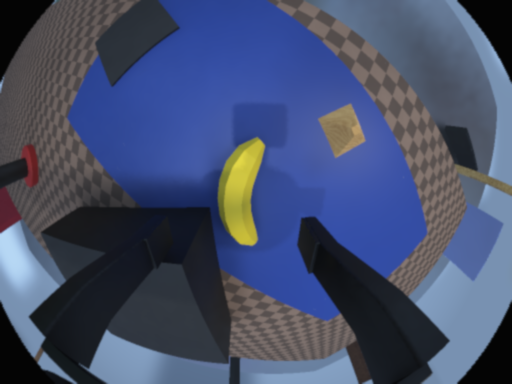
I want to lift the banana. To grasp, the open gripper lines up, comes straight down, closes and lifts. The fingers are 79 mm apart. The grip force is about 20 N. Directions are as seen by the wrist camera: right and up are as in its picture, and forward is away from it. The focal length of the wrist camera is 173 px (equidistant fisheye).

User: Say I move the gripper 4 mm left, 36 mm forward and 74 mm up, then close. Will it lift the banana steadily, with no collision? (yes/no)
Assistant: no

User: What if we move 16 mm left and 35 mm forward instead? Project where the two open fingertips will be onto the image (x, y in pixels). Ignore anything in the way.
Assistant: (173, 220) and (267, 222)
